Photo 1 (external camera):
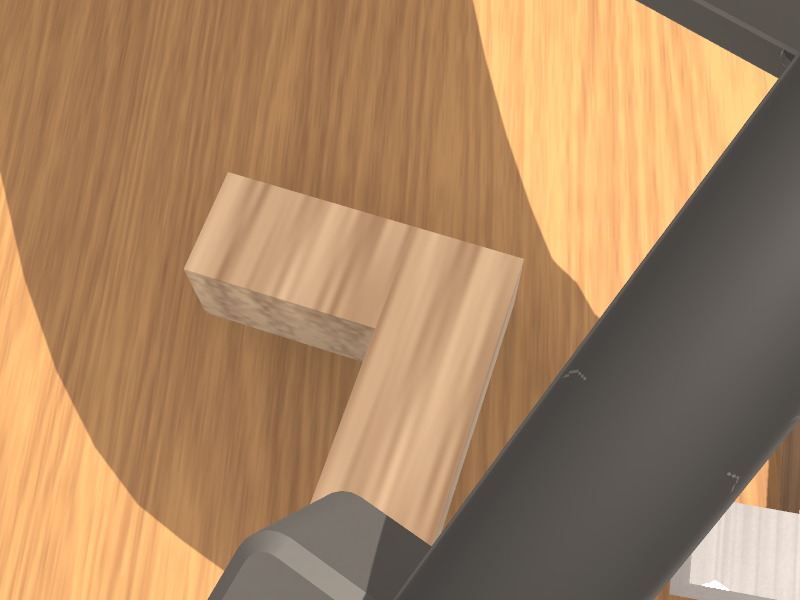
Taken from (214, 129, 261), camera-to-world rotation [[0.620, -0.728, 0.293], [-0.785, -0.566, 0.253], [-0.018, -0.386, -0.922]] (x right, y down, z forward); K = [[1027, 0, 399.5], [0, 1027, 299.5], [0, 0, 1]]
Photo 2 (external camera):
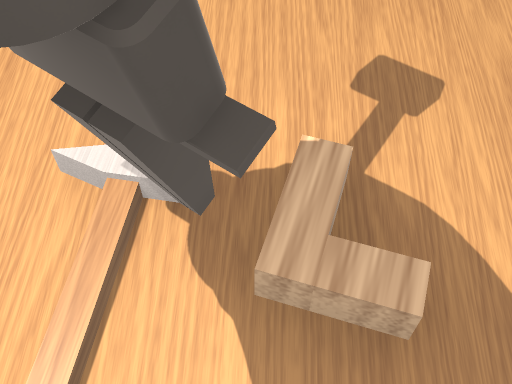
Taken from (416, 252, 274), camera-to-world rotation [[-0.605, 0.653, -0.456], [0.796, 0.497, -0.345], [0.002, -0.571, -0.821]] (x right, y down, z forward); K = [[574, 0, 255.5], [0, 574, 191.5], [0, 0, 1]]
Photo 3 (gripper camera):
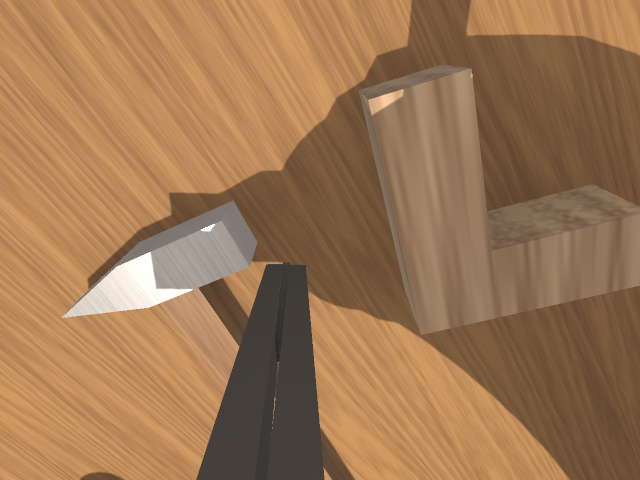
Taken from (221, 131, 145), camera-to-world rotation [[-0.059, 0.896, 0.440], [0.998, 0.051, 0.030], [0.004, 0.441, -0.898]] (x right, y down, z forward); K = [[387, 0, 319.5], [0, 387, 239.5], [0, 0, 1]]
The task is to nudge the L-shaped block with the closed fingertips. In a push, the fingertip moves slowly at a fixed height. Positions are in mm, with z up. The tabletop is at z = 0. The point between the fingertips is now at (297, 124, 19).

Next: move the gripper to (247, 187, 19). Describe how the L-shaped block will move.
It slides, and turns clockwise by about 35° (seen from above).

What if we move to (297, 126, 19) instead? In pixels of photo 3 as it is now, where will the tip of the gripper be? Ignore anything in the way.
(293, 274)
